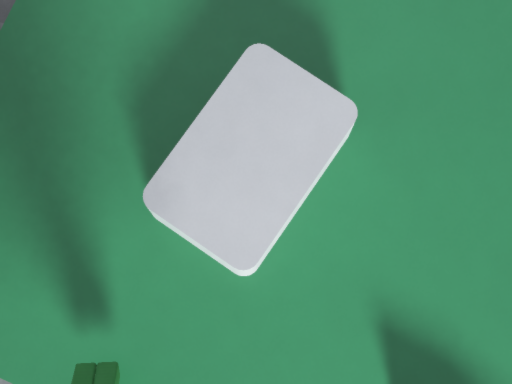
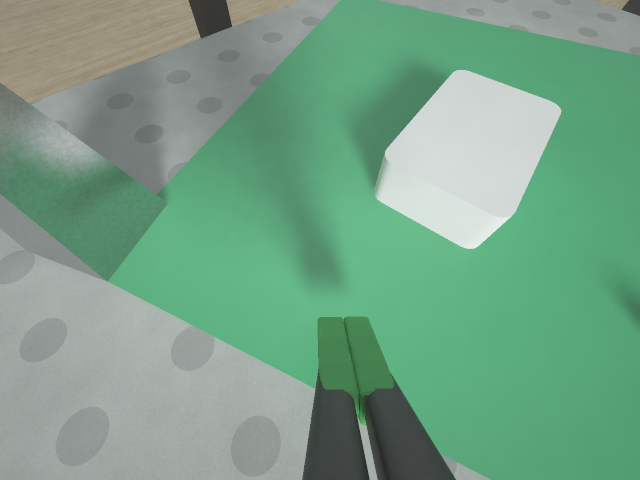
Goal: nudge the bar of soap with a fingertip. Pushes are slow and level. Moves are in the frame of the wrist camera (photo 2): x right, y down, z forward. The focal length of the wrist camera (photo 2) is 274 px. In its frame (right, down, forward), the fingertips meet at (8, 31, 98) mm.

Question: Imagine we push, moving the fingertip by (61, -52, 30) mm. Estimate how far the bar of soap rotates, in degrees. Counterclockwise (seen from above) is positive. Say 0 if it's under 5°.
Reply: 12
